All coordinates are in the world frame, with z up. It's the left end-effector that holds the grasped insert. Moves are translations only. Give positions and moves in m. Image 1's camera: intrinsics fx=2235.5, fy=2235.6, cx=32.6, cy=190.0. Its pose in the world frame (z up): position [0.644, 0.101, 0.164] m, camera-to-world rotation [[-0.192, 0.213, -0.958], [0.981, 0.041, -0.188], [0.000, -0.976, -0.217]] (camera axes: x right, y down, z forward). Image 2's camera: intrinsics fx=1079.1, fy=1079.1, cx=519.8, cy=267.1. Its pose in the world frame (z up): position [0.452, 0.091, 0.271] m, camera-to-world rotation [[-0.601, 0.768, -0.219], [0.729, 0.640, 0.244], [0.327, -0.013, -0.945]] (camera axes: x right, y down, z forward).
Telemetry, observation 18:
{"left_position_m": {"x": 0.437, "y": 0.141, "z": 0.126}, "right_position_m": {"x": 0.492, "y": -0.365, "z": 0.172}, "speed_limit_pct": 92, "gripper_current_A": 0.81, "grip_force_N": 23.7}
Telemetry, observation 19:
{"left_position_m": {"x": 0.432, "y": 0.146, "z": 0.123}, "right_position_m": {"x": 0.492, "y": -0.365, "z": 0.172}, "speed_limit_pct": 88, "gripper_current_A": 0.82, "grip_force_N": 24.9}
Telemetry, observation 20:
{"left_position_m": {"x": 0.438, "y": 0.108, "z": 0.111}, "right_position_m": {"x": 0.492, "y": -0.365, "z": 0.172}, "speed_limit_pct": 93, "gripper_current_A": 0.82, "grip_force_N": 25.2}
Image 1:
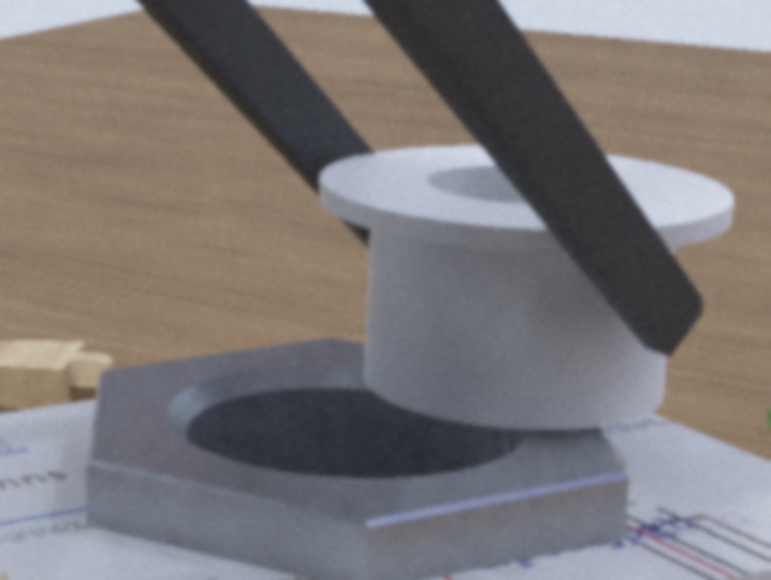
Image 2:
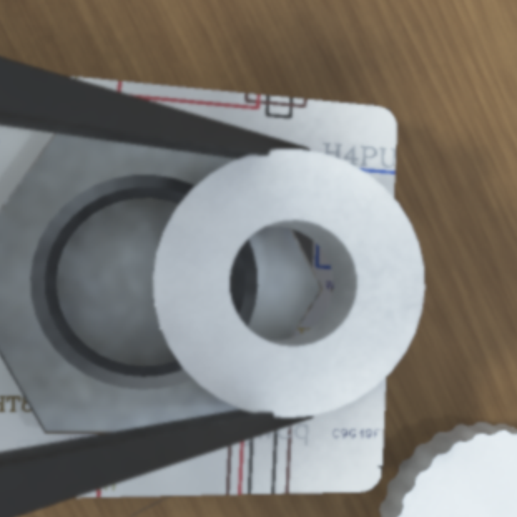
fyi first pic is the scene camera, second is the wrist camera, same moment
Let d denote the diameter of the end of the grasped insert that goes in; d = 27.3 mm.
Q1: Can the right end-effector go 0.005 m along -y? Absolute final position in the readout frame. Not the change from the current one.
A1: {"x": 0.492, "y": -0.370, "z": 0.172}

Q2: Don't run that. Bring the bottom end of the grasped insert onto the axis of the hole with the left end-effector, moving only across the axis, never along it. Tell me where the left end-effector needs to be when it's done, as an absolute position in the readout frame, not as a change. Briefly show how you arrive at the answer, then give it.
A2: Now at {"x": 0.438, "y": 0.108, "z": 0.111}
Move by {"x": 0.012, "y": -0.015, "z": 0.000}
x: 0.438 + 0.012 = 0.450
y: 0.108 - 0.015 = 0.093
z: 0.111 + 0.000 = 0.111
So: {"x": 0.450, "y": 0.093, "z": 0.111}
